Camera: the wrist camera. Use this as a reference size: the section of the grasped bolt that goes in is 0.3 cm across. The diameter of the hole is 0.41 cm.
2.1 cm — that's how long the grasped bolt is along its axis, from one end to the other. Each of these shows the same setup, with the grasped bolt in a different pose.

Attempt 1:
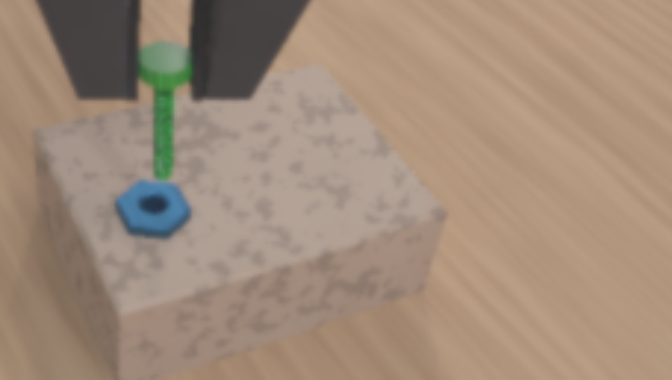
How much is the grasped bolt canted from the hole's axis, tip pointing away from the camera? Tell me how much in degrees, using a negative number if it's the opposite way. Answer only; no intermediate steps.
1
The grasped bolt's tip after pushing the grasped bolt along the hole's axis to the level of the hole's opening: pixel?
[161, 199]

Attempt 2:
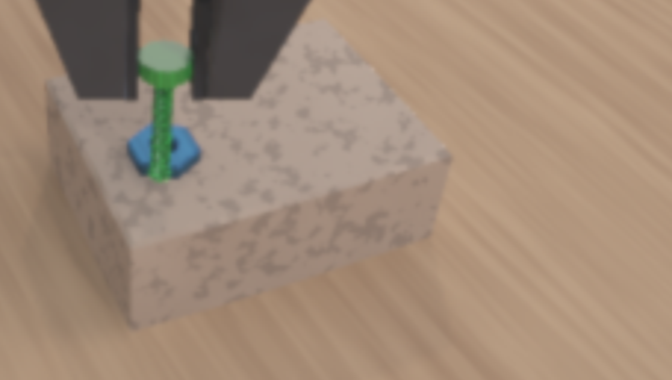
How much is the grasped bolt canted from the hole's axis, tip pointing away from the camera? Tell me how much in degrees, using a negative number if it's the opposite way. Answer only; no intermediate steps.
0
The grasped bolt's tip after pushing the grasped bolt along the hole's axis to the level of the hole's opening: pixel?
[159, 176]

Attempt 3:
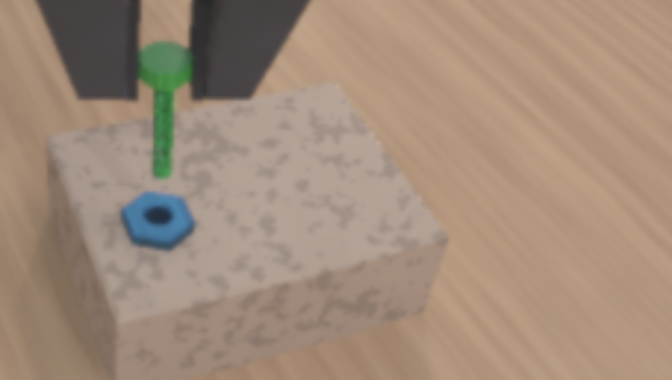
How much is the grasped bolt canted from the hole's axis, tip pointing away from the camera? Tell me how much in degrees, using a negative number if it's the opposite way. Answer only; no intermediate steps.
2
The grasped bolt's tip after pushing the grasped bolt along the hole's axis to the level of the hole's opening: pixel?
[159, 212]

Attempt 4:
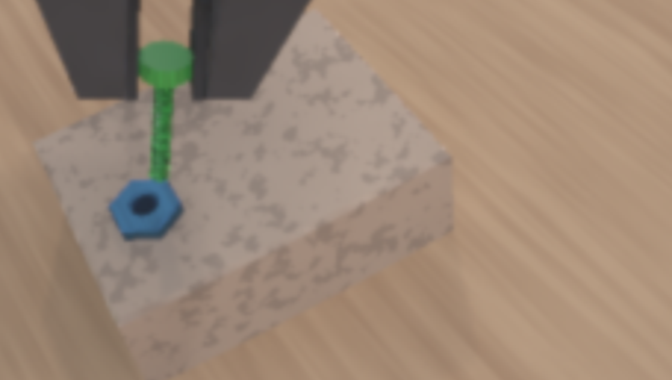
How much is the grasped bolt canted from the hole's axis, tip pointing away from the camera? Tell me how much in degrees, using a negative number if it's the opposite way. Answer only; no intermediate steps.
-2
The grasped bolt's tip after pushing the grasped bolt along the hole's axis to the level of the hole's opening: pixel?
[166, 194]
